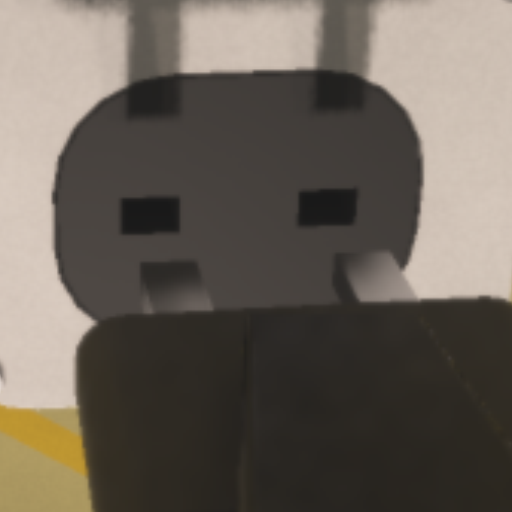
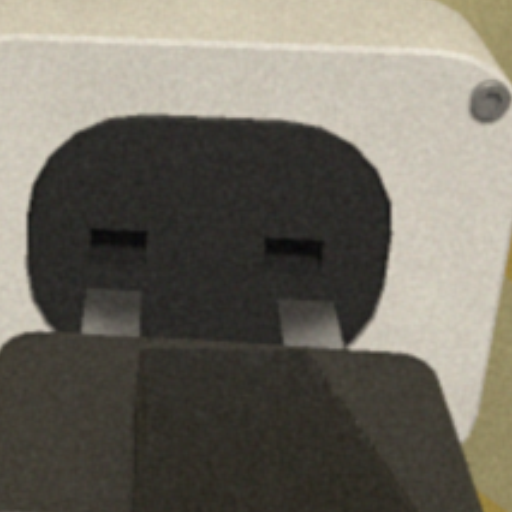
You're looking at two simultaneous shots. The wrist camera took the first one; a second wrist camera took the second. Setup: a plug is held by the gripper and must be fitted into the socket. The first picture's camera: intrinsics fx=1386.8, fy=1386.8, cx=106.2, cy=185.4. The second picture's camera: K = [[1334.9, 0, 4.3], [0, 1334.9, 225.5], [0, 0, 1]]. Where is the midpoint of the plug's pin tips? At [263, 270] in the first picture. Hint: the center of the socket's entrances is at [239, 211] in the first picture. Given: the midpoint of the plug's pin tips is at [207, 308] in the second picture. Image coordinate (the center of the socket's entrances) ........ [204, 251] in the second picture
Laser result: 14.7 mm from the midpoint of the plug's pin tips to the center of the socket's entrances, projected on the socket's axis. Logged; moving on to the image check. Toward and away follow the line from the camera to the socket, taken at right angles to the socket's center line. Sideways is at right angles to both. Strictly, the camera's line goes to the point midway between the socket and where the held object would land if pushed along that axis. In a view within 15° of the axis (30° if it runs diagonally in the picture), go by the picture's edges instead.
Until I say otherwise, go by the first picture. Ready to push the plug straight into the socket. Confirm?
Yes. It's lined up and straight, so slide it straight in.

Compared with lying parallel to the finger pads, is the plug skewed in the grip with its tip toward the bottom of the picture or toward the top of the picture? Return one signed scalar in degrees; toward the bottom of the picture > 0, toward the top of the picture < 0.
0
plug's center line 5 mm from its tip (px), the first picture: [273, 292]
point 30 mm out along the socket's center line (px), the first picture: [294, 342]
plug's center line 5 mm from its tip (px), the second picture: [208, 329]
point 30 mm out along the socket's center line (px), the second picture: [210, 377]
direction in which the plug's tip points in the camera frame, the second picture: [0.11, -0.43, 0.90]
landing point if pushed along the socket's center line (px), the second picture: [204, 251]
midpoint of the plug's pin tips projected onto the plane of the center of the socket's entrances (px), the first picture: [239, 211]
